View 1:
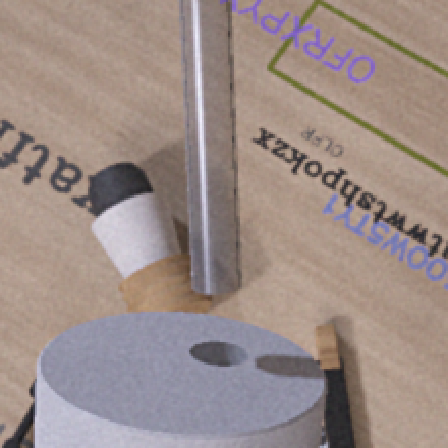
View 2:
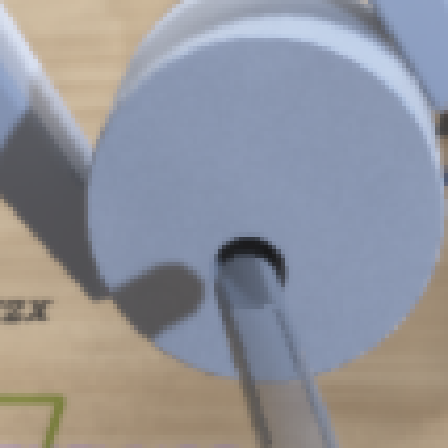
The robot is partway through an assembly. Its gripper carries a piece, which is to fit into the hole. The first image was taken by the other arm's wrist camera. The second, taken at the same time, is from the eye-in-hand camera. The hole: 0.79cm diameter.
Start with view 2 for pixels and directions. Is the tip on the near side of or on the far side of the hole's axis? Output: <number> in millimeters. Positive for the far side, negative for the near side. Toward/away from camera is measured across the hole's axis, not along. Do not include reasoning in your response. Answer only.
-1.7
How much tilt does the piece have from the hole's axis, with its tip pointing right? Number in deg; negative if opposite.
-8
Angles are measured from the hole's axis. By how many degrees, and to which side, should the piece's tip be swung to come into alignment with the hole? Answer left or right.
8 degrees, right
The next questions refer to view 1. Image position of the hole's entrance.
(219, 353)
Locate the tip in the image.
(217, 287)
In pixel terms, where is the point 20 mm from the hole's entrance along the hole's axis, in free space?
(231, 209)
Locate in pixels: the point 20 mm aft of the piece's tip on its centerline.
(210, 133)
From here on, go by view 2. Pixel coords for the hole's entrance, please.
(248, 272)
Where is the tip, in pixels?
(246, 286)
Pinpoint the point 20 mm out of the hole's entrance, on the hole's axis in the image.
(240, 336)
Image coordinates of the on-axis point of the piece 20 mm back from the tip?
(268, 355)
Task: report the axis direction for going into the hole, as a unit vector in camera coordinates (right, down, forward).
[-0.04, -0.22, 0.97]
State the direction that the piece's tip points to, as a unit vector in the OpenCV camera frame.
[-0.18, -0.23, 0.96]
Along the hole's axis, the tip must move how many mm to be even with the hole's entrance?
9.9 mm
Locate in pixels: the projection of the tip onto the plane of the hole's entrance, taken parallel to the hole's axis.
(250, 256)
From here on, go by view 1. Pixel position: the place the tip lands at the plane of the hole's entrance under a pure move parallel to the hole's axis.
(211, 357)
